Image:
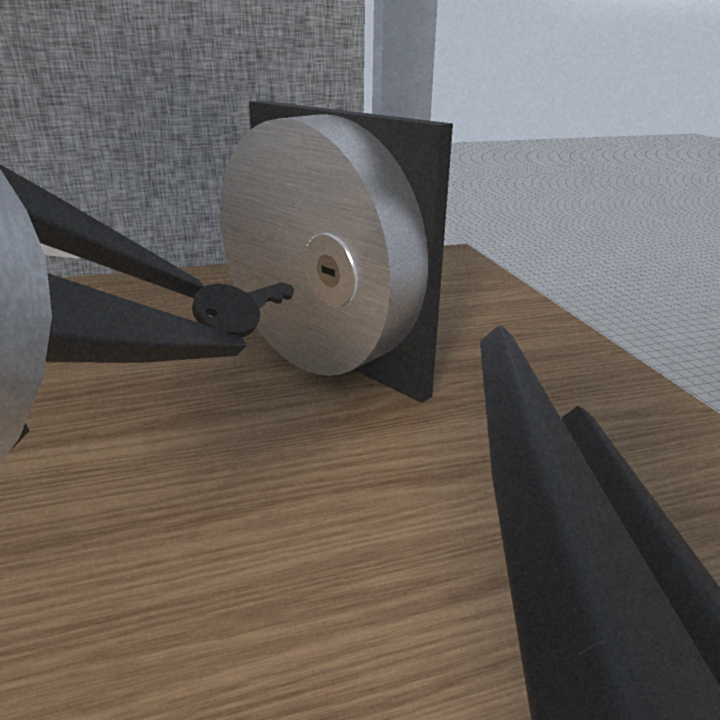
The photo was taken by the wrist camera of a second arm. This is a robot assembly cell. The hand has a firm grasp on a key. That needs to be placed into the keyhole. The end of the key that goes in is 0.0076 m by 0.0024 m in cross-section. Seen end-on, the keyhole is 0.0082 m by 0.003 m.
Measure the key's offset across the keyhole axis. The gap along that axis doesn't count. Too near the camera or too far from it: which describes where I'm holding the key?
Too far from it.

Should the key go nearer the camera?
Yes

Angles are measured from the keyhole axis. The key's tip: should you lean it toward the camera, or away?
toward

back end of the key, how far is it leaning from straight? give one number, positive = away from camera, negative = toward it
-5°

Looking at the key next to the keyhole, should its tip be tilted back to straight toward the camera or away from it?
Its tip should be tilted back toward the camera.

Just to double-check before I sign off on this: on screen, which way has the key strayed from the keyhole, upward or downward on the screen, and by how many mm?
Downward, 2.2 mm

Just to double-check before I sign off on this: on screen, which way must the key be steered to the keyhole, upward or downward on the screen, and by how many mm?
Upward, 2.2 mm

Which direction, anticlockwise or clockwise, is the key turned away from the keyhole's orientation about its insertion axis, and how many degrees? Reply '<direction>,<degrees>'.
clockwise,29

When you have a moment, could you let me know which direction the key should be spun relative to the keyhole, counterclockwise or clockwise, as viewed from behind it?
Counterclockwise
